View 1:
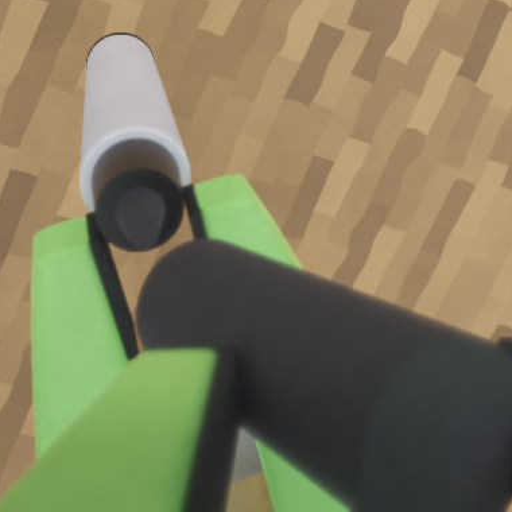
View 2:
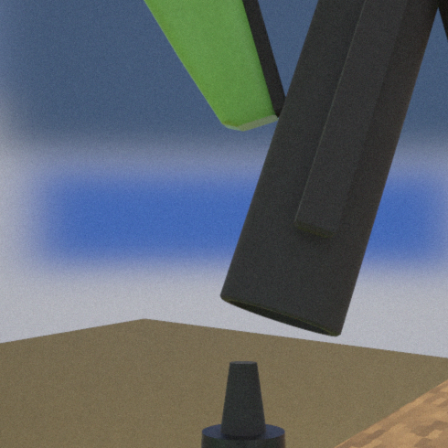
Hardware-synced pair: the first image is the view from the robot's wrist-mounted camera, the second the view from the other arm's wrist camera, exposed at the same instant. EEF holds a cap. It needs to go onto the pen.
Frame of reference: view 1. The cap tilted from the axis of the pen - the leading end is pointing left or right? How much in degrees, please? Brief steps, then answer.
Leading end at (200, 305)
30 mm back along its center line: (330, 376)
If it were straight, that would be at (237, 450)
The difference has a component of 106.6 px right
At about 11.68 px/mm, that's 106.6 / 11.68 = 9.1 mm
Its rear end leans asin(9.1 / 30) = 18° that way, so its leading end points left
Answer: 18 degrees left
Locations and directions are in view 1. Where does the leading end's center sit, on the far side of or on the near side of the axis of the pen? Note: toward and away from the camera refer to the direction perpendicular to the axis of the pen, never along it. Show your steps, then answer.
View 1: leading end at (200, 305), pen at (143, 234)
View 2: leading end at (278, 317), pen at (243, 362)
Let g be the gap along the axis, d the offset away from view 1's camera, and s the offset to the right in view 1
s ≈ 4.8 mm
In view 1 it looks 9.1 mm out along the axis: 0.34 g + 0.94 d - 0.06 s = 9.1
In view 2 it looks 5.4 mm out along the axis: 0.99 g - 0.1 d - 0.01 s = 5.4
Solving: g = 6.3 mm, d = 7.7 mm
Answer: far side
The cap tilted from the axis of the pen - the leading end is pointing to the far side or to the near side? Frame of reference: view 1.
far side
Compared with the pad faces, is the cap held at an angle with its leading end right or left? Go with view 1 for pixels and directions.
left
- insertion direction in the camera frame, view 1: [-0.28, -0.14, 0.95]
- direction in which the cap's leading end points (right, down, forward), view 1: [-0.53, 0.03, 0.84]
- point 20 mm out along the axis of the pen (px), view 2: (243, 214)
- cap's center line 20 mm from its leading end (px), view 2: (325, 168)
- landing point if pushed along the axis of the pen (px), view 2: (279, 369)
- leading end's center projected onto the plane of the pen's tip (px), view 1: (195, 284)
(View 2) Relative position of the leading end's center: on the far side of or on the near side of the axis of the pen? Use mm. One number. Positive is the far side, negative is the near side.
-7.9
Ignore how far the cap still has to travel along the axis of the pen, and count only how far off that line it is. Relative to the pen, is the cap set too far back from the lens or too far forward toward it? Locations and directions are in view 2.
Too far forward toward the lens, 7.9 mm.
